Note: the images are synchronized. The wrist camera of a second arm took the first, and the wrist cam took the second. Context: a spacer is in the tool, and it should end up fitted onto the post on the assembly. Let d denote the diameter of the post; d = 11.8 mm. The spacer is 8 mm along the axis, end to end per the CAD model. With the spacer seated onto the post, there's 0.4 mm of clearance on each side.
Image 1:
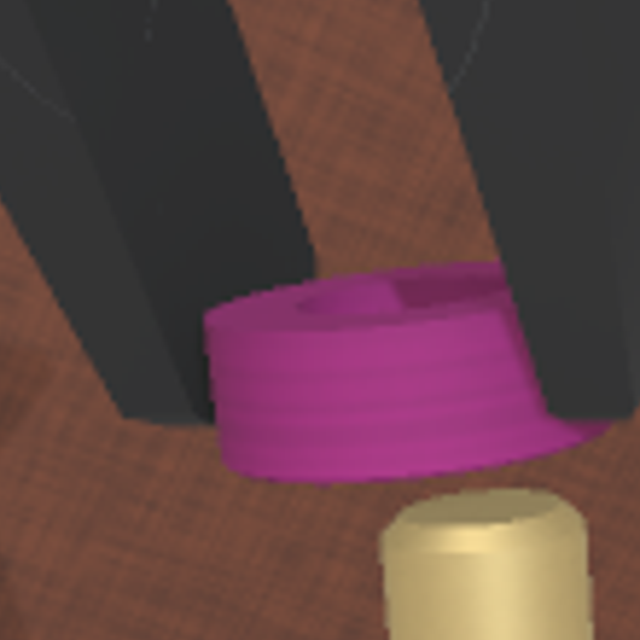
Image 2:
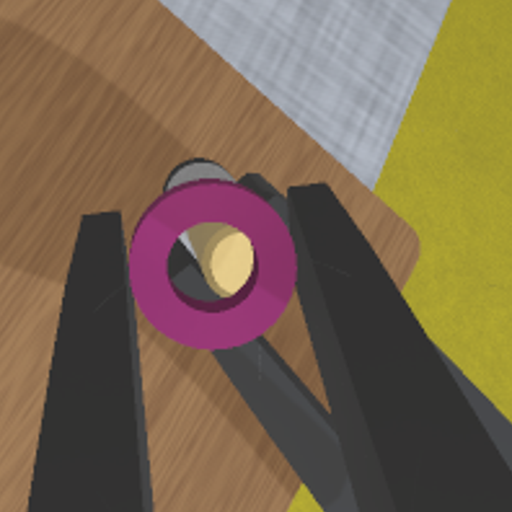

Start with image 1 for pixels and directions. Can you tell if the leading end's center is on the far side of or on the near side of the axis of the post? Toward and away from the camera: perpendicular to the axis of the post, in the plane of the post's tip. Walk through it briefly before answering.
Leading end at (419, 440), post at (481, 508)
Gap along the axis ≈ 3.3 mm
Pushed straight on, it lands at (424, 497)
Its miss has a component of 15.8 px to the far side
Scale that way ≈ 3.7 px/mm
Offset = 15.8 / 3.7 = 4.3 mm
Answer: far side

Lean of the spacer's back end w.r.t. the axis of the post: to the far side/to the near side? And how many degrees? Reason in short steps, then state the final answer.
If it were straight, the spacer would be seen about 79° from end-on
It's seen about 80° from end-on
Its back end leans 80 - 79 = 1° to the far side, so its leading end points to the near side
Answer: far side, 1°

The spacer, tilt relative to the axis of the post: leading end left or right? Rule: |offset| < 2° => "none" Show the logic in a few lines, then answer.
Leading end at (419, 440)
10 mm back along its center line: (401, 265)
If it were straight, that would be at (404, 265)
The difference has a component of 3.3 px left
At about 17.62 px/mm, that's 3.3 / 17.62 = 0.2 mm
Its back end leans asin(0.2 / 10) = 1° that way, so its leading end points right
Answer: none

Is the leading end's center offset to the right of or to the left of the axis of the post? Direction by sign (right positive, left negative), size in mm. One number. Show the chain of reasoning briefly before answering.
Leading end at (419, 440), post at (481, 508)
Gap along the axis ≈ 3.3 mm
Pushed straight on, it lands at (424, 497)
Its miss has a component of 56.0 px left
Scale that way ≈ 17.36 px/mm
Offset = 56.0 / 17.36 = 3.2 mm
Answer: -3.2
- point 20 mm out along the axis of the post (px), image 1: (453, 146)
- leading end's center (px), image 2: (209, 257)
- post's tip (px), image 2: (242, 264)
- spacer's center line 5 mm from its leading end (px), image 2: (211, 263)
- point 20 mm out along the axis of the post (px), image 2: (257, 288)
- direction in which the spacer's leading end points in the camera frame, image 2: [0.03, -0.10, 0.99]
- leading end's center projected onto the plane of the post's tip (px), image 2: (207, 254)
